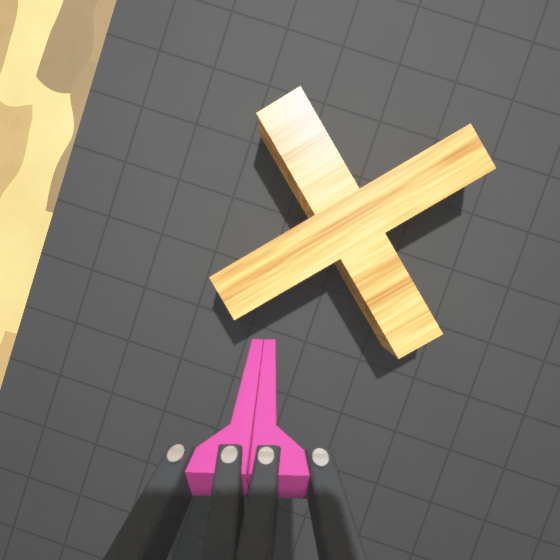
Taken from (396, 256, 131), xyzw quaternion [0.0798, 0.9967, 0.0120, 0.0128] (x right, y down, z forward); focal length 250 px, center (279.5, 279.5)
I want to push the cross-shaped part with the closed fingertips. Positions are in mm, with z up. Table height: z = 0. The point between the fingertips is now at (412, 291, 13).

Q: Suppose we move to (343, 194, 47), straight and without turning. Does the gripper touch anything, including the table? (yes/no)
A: no

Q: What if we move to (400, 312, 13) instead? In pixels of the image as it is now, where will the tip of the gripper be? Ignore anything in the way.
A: (296, 389)

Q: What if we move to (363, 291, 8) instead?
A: (363, 331)

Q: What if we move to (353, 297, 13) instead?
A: (389, 345)
